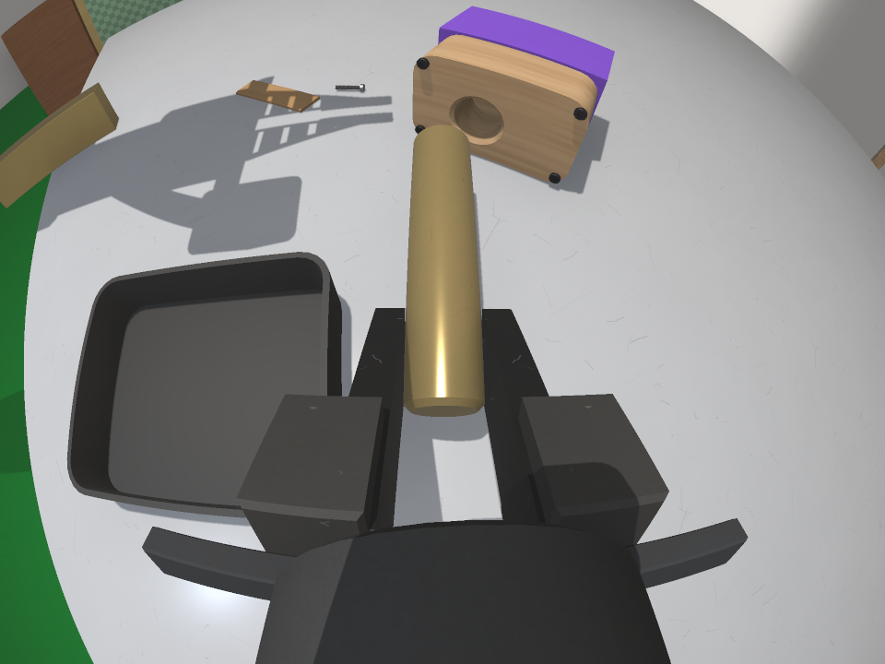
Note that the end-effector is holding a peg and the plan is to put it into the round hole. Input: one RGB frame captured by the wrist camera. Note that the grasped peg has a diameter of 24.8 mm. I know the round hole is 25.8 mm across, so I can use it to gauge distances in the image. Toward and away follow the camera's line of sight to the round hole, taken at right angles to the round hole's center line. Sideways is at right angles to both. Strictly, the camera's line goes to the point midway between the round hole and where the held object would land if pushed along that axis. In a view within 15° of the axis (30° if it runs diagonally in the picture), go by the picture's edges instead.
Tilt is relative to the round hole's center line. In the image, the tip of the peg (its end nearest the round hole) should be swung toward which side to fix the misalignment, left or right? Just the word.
right
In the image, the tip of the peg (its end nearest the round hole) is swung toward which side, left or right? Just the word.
left
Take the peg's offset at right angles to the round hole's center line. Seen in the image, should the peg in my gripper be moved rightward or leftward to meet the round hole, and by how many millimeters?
Rightward, 6.9 mm
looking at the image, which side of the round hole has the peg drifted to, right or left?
left
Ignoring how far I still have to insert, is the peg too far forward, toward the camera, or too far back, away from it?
It's too far forward.
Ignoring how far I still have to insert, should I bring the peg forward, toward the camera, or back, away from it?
I should bring it back.
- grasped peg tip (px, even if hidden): (441, 143)
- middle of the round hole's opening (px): (476, 121)
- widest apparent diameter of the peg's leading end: 47 px
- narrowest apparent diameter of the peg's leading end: 34 px
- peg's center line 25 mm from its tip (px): (441, 182)
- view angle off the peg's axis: 41°
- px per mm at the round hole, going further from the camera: 1.5
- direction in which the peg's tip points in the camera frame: [0.00, -0.93, 0.36]
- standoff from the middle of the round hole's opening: 32.7 mm
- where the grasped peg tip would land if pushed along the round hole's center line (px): (468, 109)
